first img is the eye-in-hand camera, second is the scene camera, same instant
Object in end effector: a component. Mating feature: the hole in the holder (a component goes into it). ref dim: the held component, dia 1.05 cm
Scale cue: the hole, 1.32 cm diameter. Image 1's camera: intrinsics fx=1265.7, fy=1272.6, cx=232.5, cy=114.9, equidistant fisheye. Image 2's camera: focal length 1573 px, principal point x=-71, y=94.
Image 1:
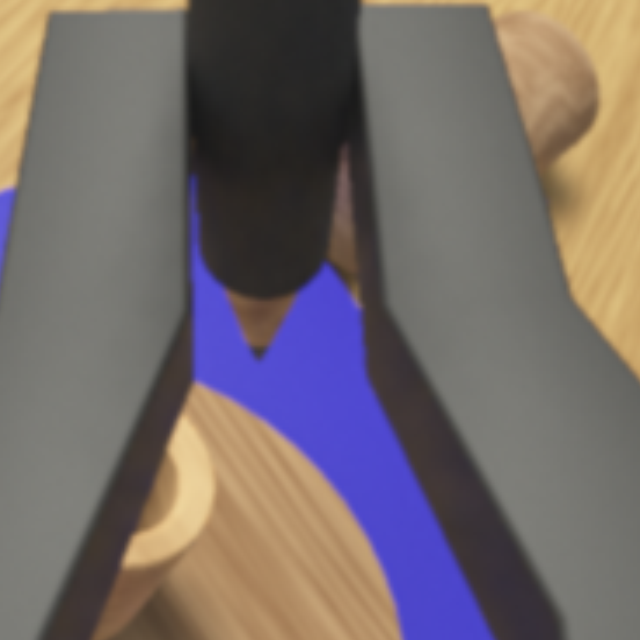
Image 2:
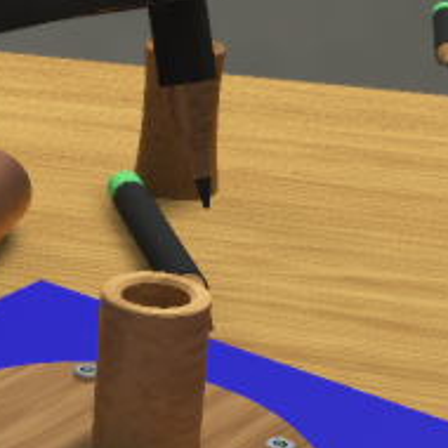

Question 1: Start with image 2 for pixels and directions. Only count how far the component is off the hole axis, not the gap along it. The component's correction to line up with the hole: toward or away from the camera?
Away
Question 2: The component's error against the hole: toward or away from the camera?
Toward
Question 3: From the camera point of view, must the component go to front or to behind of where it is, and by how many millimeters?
To behind, 5.8 mm
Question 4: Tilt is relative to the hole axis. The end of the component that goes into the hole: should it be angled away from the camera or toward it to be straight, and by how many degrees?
Away from the camera, 14°
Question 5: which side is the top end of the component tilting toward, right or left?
left
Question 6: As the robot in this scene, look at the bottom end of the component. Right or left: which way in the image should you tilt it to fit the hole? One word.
left
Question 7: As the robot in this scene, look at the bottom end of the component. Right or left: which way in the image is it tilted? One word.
right
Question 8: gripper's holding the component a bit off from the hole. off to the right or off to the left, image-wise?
to the right
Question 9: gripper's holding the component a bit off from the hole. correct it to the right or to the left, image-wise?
to the left
